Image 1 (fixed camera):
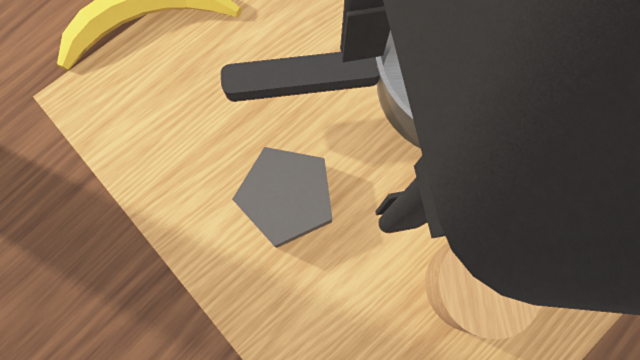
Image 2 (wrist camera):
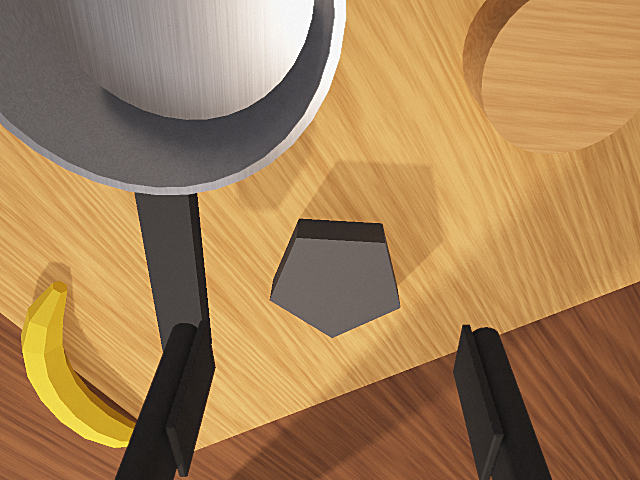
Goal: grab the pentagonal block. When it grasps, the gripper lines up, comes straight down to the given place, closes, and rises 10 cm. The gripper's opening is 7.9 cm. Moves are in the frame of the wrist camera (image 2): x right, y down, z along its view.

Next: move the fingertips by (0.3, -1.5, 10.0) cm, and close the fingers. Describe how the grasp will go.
The fingers miss it, and close on air.
